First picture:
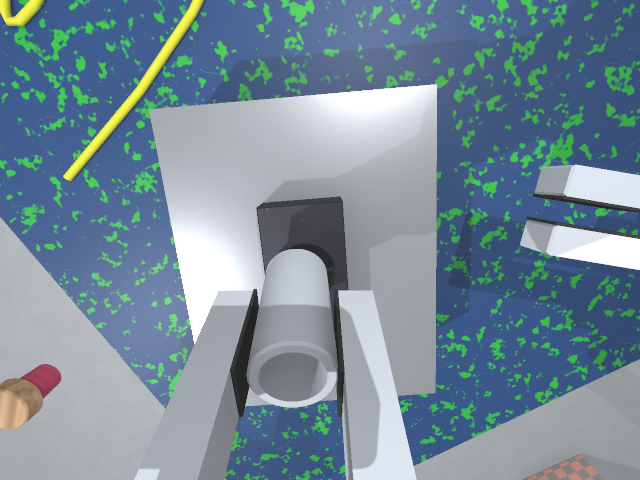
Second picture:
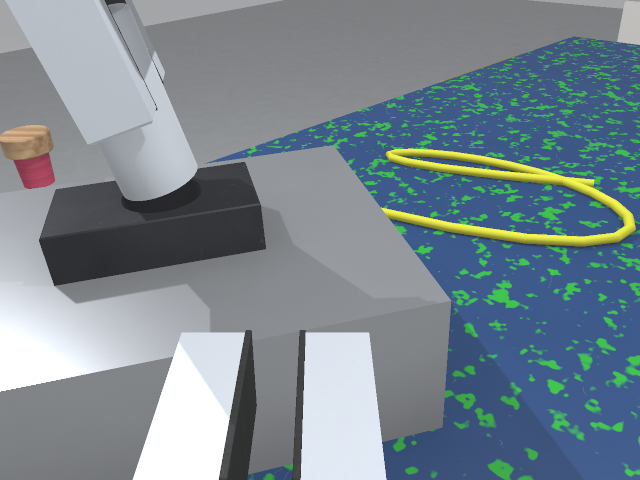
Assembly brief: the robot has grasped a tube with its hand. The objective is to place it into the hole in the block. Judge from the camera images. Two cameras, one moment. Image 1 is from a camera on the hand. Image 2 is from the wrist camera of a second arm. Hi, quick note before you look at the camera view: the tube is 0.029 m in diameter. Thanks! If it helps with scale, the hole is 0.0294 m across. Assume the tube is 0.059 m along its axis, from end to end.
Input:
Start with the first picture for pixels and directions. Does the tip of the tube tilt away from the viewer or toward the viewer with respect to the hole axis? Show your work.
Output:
If it were straight, the tube would be seen about 21° from end-on
It's seen about 32° from end-on
Its rear end leans 32 - 21 = 11° away from the viewer, so its tip points toward the viewer
Final answer: Toward
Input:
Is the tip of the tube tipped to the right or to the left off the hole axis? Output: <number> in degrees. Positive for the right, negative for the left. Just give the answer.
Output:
-5
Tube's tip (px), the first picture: [296, 275]
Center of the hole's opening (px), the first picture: [305, 272]
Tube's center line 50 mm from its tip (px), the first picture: [293, 355]
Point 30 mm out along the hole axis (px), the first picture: [302, 298]
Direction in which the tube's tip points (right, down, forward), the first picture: [-0.05, -0.44, 0.90]
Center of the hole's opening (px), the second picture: [161, 194]
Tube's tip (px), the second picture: [160, 179]
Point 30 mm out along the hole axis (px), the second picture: [145, 115]
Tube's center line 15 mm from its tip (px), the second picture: [143, 143]
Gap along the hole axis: 4.4 mm
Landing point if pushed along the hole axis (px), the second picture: [162, 189]
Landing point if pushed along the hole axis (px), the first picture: [297, 272]
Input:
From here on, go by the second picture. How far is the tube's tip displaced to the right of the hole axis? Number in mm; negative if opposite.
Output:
0.6
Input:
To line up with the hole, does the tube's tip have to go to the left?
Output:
Yes
